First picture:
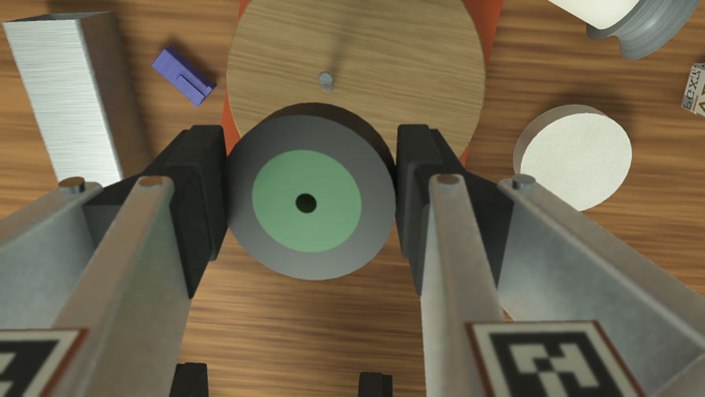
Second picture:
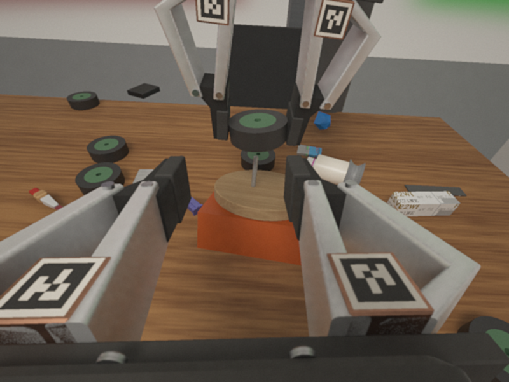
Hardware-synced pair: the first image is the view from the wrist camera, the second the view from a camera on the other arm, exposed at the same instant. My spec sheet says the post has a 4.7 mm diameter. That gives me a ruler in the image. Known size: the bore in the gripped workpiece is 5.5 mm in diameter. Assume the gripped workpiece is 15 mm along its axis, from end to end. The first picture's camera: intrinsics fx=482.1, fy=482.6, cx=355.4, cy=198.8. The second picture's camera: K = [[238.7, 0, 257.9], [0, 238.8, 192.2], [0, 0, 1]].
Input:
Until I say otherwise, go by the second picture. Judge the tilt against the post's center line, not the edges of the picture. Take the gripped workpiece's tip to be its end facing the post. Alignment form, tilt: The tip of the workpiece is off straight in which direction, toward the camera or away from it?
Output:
The tip is off straight by 15° away from the camera.
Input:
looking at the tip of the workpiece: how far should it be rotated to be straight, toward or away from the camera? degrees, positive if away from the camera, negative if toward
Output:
-15°
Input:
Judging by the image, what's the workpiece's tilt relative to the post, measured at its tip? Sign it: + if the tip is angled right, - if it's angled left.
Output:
7°
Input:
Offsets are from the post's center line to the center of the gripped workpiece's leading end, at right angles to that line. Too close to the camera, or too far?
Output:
Too close.
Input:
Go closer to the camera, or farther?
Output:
Farther.
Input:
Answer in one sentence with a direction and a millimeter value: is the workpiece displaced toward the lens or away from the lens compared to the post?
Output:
It is displaced 31 mm toward the lens.
